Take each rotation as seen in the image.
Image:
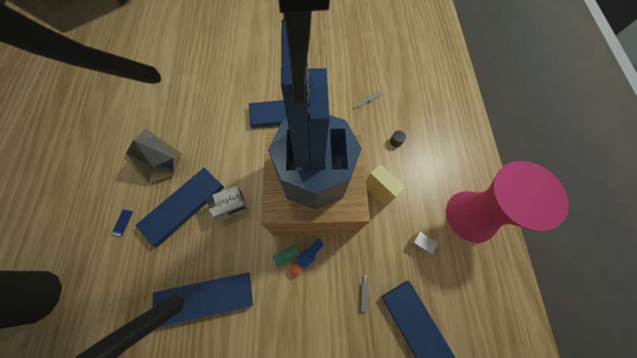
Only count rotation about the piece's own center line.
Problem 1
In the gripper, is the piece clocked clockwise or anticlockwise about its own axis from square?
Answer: clockwise

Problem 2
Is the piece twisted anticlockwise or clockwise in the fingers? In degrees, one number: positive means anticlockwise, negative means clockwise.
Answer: -6
